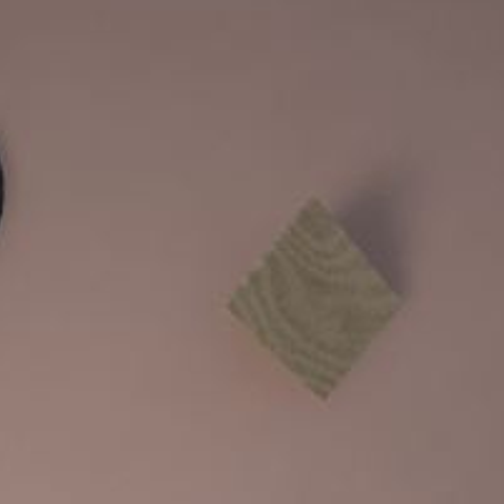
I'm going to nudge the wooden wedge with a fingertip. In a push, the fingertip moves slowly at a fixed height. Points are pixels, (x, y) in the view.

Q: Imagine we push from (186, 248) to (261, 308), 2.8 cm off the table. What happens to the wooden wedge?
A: It slides, and turns counterclockwise by about 35° (seen from above).
